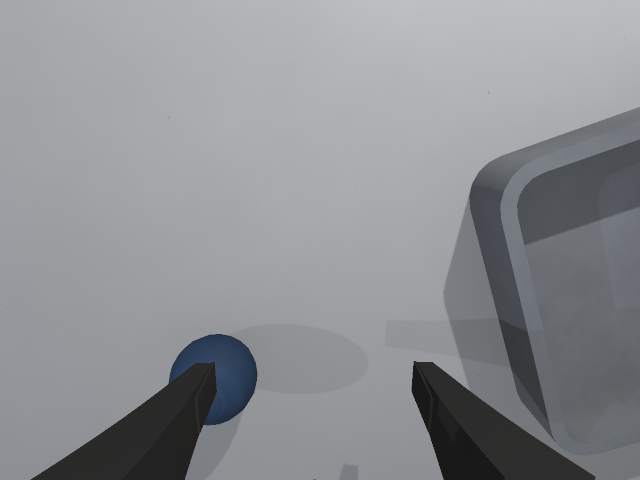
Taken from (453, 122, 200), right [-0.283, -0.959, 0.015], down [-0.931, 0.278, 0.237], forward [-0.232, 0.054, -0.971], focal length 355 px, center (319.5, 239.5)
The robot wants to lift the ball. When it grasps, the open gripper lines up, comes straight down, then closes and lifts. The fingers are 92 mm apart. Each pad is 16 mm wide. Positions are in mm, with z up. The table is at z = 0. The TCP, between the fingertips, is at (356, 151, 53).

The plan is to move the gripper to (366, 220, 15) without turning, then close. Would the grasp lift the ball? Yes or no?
Yes

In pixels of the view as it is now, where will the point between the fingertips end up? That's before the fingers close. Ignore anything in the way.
(194, 352)
